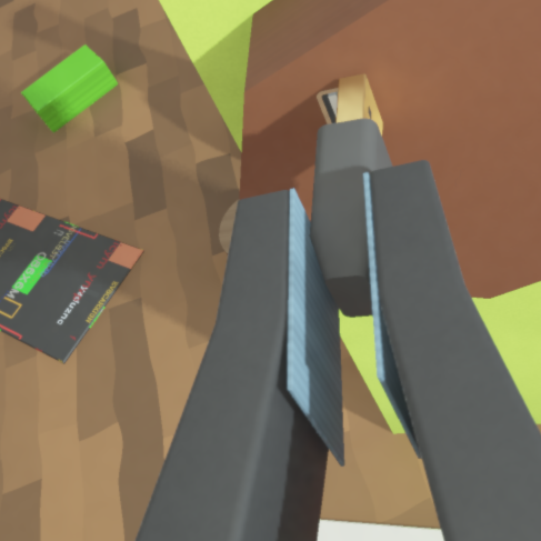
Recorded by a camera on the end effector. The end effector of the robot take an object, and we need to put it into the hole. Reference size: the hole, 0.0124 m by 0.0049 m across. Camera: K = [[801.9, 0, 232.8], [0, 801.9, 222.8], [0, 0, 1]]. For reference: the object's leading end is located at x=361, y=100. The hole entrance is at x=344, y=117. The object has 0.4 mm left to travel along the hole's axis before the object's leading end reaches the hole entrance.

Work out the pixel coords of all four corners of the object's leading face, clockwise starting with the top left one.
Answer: x=338, y=77, x=365, y=72, x=382, y=122, x=357, y=126
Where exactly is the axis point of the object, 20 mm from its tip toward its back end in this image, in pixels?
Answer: x=357, y=196
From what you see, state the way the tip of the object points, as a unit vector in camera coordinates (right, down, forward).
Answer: [0.12, -0.81, 0.57]
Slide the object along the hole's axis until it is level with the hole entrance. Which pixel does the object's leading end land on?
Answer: x=361, y=99
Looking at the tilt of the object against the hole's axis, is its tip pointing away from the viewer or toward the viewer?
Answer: toward
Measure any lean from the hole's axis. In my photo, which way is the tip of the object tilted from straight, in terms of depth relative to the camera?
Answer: Toward the camera
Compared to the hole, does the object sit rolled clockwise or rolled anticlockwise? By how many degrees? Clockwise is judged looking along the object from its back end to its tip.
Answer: 0°
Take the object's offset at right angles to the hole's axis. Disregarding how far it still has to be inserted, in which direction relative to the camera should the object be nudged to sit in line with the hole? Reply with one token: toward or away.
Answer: away
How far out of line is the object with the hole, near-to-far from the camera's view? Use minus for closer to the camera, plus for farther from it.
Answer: -4 mm
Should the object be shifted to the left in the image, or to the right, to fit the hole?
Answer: It should be shifted to the left.
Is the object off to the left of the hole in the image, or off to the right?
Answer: It's off to the right.
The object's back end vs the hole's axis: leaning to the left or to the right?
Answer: left
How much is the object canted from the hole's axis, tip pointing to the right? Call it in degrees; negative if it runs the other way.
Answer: +2
